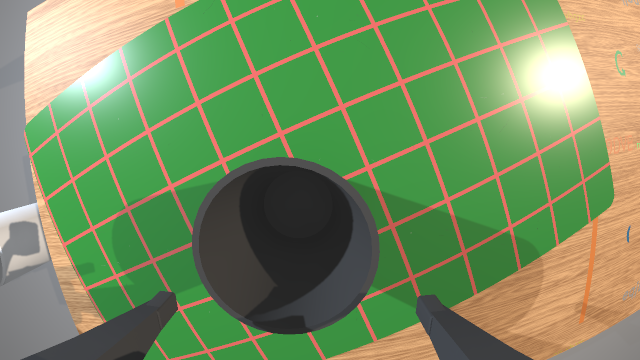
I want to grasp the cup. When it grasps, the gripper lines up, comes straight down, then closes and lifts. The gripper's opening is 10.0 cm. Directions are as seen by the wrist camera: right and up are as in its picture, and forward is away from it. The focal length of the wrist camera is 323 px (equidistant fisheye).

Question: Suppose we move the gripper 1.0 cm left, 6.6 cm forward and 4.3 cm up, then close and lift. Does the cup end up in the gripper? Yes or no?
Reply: Yes

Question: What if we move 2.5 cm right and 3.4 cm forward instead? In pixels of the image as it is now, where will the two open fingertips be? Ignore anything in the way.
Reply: (249, 281) and (443, 277)

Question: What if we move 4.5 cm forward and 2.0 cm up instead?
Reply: (208, 237) and (394, 237)

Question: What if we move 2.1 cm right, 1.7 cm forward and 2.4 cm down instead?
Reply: (237, 337) and (443, 332)

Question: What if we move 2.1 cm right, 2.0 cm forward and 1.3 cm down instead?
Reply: (236, 315) and (442, 311)
